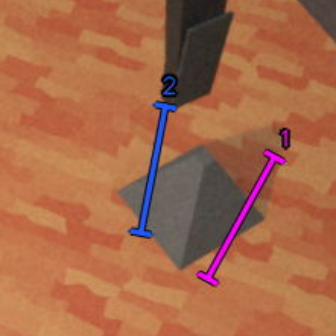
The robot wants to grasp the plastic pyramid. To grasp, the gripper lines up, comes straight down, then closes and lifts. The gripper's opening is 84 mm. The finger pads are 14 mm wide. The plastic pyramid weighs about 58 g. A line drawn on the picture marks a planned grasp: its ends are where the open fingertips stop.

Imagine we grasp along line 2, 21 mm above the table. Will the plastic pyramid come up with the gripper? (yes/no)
no
